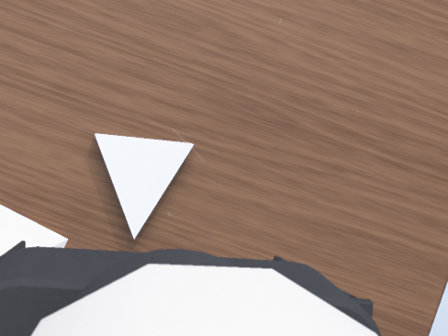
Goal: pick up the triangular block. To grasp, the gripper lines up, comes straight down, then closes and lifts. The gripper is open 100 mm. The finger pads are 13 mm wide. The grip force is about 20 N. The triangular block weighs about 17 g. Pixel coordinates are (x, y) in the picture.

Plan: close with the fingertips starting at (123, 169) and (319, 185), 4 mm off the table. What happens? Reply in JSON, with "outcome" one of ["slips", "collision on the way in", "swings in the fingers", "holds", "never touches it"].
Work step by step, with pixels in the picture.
Way in: a finger hits the triangular block at (124, 160).
Answer: {"outcome": "collision on the way in"}
